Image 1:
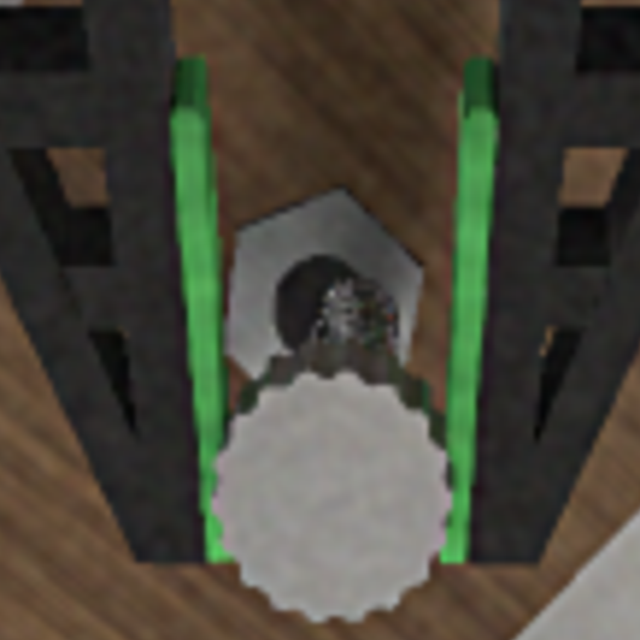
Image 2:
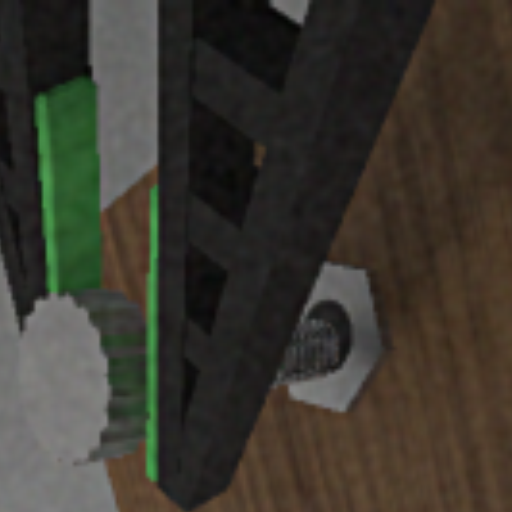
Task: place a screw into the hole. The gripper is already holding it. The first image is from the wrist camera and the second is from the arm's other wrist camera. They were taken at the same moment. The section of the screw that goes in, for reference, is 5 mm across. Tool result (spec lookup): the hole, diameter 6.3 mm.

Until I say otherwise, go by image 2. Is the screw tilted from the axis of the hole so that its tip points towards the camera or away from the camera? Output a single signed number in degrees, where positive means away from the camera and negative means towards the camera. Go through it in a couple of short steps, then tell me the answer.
Tip at (319, 349)
20 mm back along its center line: (148, 370)
If it were straight, that would be at (152, 370)
The difference has a component of 4.0 px away from the camera
At about 8.27 px/mm, that's 4.0 / 8.27 = 0.5 mm
Its back end leans asin(0.5 / 20) = 1° that way, so its tip points towards the camera
Final answer: -1

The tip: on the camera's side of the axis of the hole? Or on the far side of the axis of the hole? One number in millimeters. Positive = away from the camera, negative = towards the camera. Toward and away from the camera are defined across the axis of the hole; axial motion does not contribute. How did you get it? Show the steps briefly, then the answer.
Image 2: tip at (319, 349), hole at (326, 337)
Image 1: tip at (358, 320), hole at (321, 311)
Let g be the gap along the axis, d the offset away from image 2's camera, and s the offset downward in image 2
s ≈ 0.9 mm
In image 2 it looks 0.6 mm out along the axis: 0.65 g + 0.76 d = 0.6
In image 1 it looks 2.3 mm across the axis (right is positive): -0.74 d + 0.68 s = 2.3
Solving: g = 3.6 mm, d = -2.3 mm
Final answer: -2.3
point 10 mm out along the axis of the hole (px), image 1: (314, 362)
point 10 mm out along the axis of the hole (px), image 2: (250, 346)
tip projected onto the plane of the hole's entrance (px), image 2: (345, 346)
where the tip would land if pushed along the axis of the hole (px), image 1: (360, 303)
